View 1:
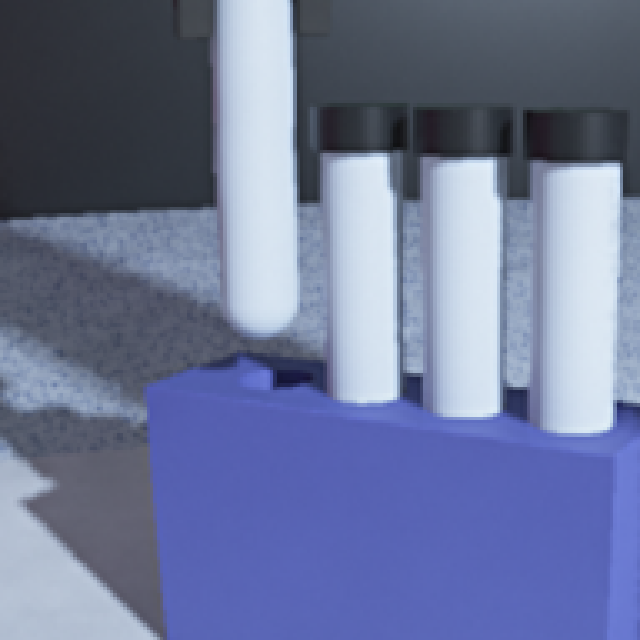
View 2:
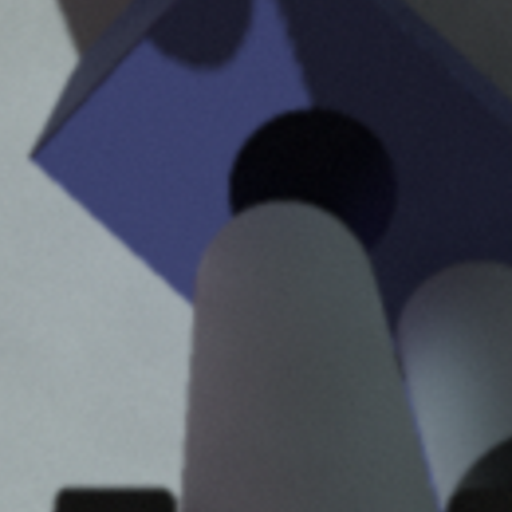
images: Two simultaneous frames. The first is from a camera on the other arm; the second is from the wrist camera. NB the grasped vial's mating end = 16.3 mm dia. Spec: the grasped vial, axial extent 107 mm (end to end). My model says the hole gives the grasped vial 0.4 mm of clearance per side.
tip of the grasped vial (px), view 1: (261, 336)
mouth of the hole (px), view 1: (275, 379)
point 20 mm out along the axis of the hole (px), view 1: (272, 289)
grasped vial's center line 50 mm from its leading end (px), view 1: (253, 100)
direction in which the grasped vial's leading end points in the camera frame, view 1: [0.00, 0.94, 0.34]
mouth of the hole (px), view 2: (312, 190)
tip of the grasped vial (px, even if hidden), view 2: (282, 269)
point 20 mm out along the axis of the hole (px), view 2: (322, 241)
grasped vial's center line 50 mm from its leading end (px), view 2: (301, 463)
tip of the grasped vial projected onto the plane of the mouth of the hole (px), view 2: (279, 240)
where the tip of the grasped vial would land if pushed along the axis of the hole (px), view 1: (263, 386)

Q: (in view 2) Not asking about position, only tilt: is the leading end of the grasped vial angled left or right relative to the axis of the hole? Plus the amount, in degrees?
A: 0°

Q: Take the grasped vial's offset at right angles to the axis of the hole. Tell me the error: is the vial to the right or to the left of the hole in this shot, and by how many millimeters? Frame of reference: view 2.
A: To the left, 3.3 millimeters

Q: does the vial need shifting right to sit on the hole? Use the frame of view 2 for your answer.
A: yes

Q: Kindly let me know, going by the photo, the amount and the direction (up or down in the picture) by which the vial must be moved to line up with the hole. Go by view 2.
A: Up, 5.1 mm
